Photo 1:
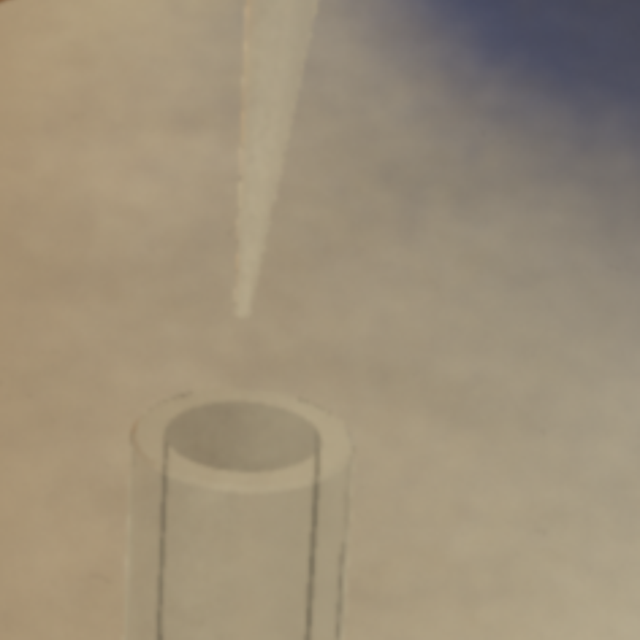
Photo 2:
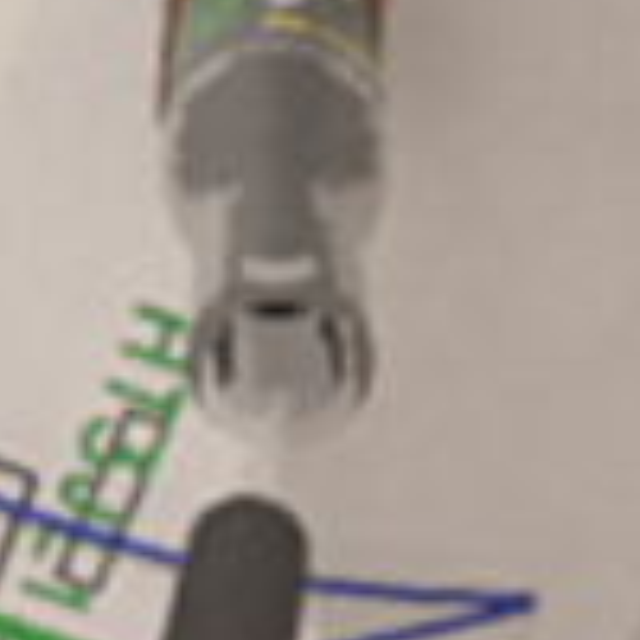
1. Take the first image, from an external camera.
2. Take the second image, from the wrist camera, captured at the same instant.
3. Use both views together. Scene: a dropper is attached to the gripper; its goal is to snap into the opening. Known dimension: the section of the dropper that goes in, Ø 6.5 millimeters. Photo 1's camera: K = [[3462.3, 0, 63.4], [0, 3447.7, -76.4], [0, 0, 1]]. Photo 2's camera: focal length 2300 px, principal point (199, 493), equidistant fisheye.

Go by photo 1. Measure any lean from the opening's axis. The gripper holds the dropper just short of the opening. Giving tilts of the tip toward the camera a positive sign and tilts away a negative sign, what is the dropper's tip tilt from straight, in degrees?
-2°
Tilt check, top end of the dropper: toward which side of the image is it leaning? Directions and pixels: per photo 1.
Right
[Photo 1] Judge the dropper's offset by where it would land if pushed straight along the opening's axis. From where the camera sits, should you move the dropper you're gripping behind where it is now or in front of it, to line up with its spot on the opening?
Behind
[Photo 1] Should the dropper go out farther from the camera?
Yes
